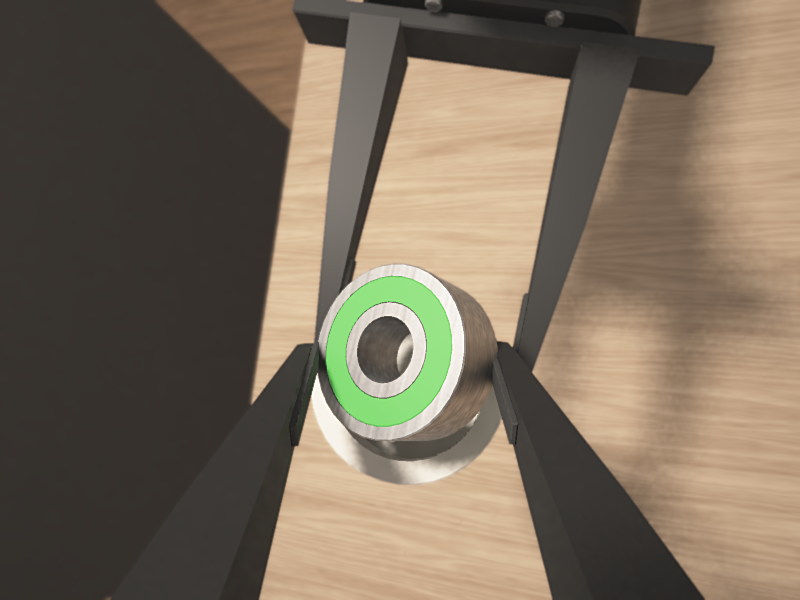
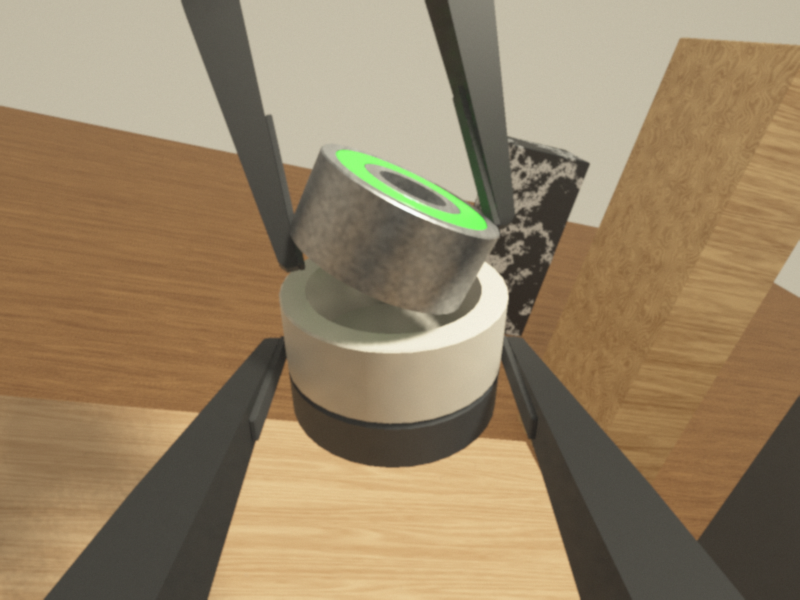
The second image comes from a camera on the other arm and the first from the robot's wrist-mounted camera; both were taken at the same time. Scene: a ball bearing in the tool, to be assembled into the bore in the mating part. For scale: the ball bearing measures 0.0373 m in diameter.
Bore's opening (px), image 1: [407, 381]
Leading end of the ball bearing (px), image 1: [422, 358]
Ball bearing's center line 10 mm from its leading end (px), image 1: [400, 352]
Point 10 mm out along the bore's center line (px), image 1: [403, 376]
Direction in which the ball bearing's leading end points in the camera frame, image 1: [0.53, 0.21, 0.82]
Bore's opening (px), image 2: [393, 284]
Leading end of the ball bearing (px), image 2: [378, 261]
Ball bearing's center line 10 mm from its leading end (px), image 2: [399, 217]
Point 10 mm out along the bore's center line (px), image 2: [393, 242]
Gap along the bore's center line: 8.3 mm
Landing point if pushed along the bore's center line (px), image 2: [378, 296]
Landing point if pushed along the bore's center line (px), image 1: [424, 363]

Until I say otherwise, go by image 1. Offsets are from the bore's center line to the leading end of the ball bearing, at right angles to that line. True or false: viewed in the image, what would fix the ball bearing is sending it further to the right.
False

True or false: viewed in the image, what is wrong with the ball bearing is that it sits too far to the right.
True

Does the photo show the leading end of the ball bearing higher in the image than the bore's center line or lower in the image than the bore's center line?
Higher

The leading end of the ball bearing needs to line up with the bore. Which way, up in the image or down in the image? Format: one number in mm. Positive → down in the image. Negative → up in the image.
4.4

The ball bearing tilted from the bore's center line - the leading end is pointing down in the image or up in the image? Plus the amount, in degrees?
0°
